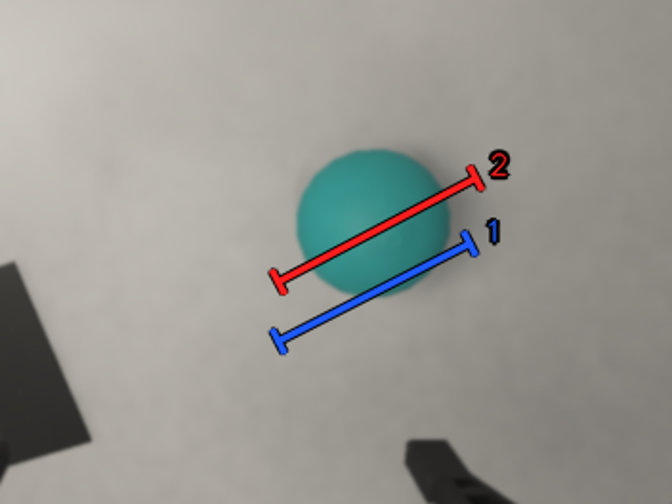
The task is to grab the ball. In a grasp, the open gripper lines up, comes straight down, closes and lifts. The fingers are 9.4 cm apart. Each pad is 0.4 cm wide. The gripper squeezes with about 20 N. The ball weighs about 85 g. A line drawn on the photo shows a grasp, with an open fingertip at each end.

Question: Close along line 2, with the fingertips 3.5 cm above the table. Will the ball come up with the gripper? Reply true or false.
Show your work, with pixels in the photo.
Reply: Open fingertips: [278, 281] and [475, 178]
Way in: clear.
The fingers overlap it by 3.0 cm from their tips.
Width at the pads: 6.4 cm
Once gripped, the pads press on it about 10° from head-on.
Weight: about 85 g
Center of mass: [370, 223], 0.3 cm horizontally from the middle of where it's gripped
The pads can hold that.
Answer: true
